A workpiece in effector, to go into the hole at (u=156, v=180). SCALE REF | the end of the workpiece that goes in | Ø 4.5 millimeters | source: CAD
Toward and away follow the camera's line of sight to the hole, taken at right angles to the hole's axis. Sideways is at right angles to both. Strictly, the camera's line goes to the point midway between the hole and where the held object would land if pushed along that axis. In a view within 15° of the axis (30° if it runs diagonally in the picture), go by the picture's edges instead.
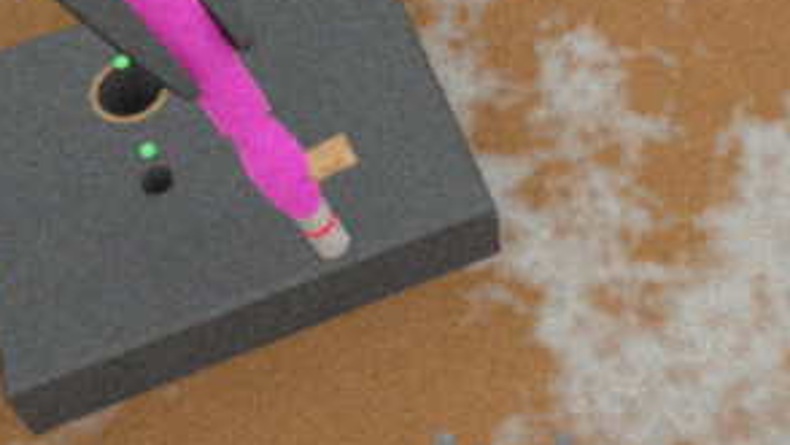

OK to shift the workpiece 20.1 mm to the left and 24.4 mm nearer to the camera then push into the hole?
Not yet. That move goes the wrong way. Tilt the workpiece's tail end 11° to the right and 12° nearer to the camera, pivoting on its bottom. Shift the workpiece 20.1 mm to the left and 24.4 mm further from the camera. Then slide it straight in.
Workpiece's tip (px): (334, 245)
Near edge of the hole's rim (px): (161, 194)
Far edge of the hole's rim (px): (152, 166)
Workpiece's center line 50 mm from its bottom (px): (170, 11)
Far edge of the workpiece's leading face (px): (330, 233)
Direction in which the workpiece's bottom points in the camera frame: [0.29, 0.68, 0.67]
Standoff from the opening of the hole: 5.4 mm
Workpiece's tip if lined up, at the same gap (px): (148, 161)
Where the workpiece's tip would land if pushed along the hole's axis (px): (339, 262)
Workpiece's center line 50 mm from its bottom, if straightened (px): (275, 36)
